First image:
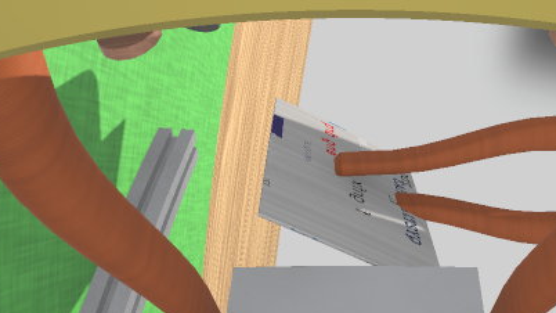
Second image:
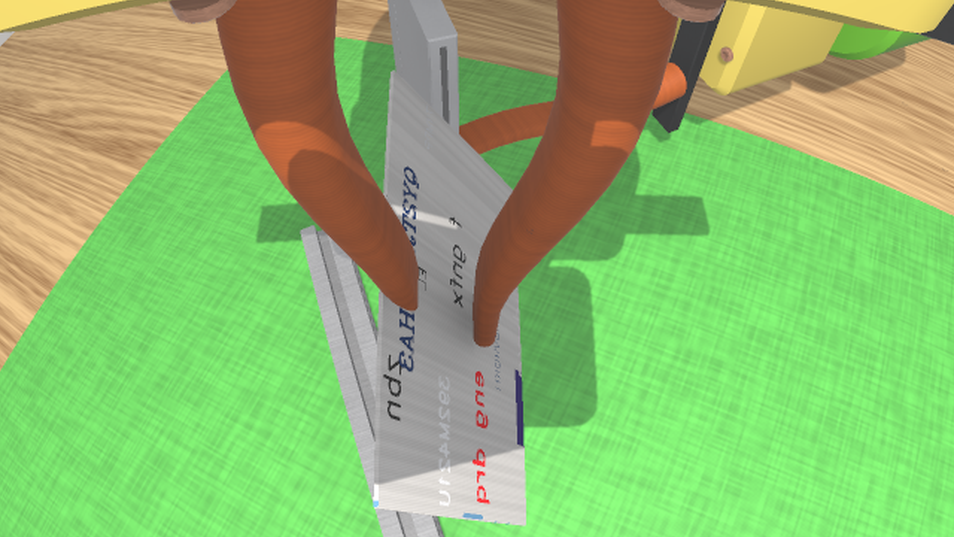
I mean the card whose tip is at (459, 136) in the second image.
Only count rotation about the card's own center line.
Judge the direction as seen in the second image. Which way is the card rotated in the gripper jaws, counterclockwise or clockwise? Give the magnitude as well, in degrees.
31 deg counterclockwise

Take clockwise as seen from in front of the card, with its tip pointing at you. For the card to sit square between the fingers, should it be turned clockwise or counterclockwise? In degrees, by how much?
31 deg counterclockwise

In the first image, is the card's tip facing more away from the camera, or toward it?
Toward
